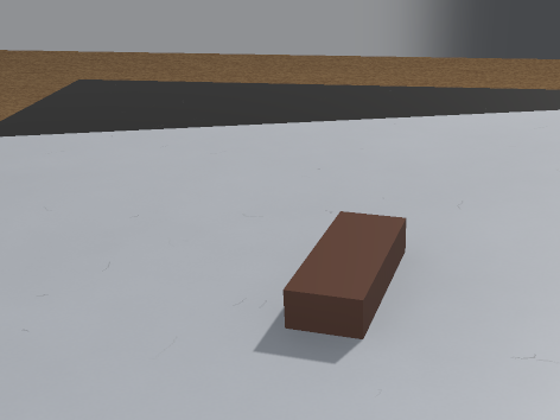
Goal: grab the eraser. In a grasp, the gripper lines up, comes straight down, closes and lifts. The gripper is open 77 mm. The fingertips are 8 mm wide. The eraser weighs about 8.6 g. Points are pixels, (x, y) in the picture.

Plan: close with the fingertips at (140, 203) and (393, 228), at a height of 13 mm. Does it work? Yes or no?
No
